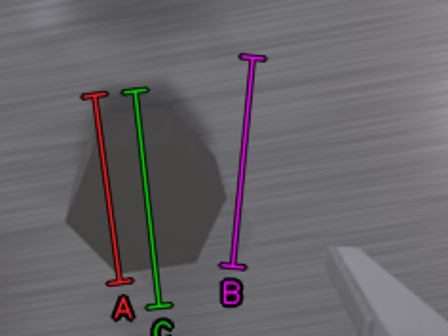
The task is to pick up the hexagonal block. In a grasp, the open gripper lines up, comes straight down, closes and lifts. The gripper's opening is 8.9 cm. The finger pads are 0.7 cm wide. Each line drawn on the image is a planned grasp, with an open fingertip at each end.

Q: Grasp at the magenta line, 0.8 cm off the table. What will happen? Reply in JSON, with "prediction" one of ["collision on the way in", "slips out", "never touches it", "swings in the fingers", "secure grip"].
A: {"prediction": "never touches it"}
